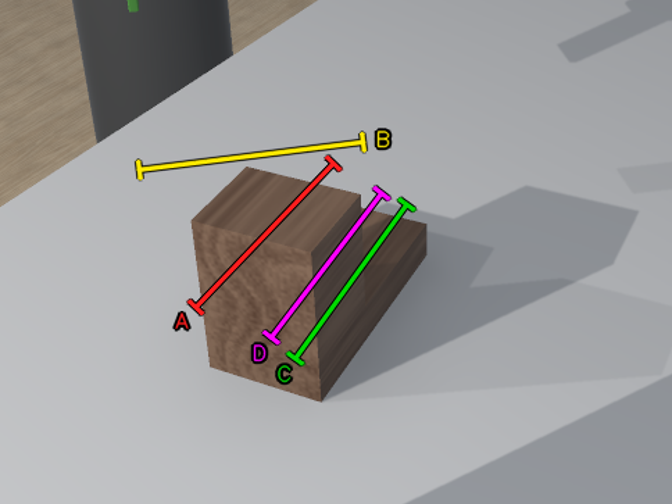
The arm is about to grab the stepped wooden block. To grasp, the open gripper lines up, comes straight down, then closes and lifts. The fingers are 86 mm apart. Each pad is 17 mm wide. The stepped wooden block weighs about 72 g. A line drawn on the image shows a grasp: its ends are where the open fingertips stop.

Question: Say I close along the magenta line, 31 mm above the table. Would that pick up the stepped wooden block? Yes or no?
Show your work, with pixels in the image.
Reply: Open fingertips: (271, 337) and (381, 193)
Way in: clear.
The fingers overlap it by 30 mm from their tips.
Width at the pads: 33 mm
Once gripped, the pads press on it head-on.
Weight: about 72 g
Center of mass: (301, 277), 15 mm horizontally from the middle of where it's gripped
The pads can hold that.
Answer: Yes
